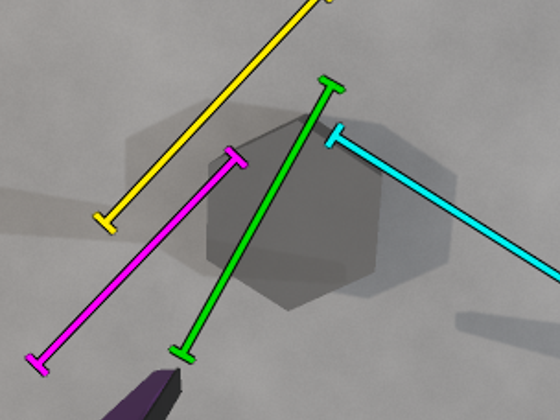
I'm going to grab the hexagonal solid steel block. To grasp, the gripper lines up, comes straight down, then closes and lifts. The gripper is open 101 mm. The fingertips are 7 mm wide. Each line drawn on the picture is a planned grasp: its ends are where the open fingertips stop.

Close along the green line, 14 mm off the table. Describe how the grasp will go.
It's held firmly, and lifts cleanly.
